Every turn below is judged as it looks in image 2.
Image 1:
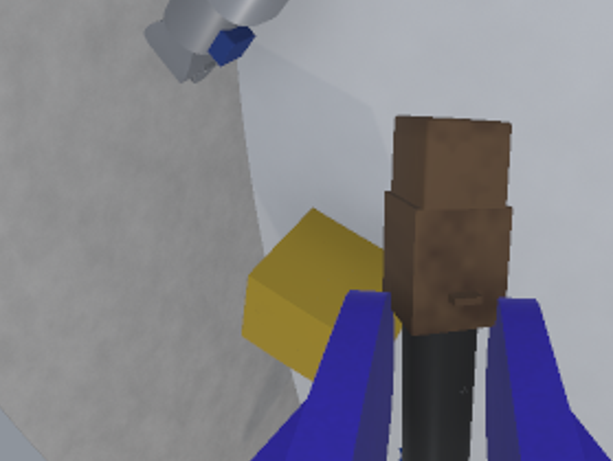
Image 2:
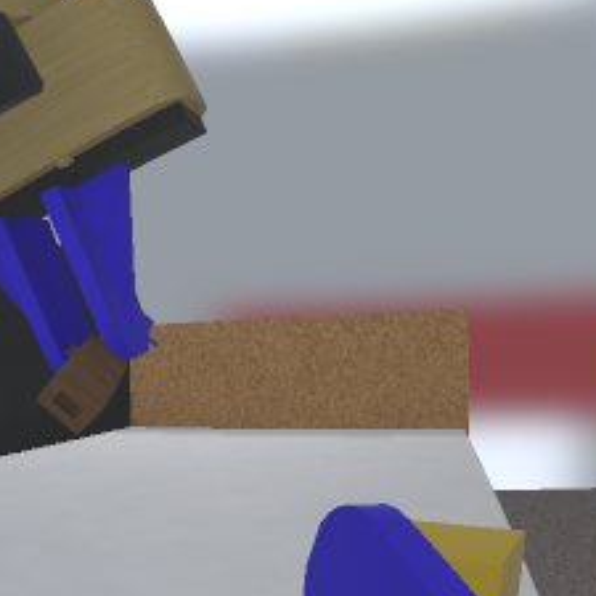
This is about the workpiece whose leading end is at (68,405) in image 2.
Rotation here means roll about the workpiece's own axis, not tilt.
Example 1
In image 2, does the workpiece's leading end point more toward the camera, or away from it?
toward

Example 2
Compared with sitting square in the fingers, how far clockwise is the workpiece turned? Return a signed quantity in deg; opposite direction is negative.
-22

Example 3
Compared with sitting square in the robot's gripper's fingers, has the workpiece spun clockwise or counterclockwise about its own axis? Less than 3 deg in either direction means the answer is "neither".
counterclockwise
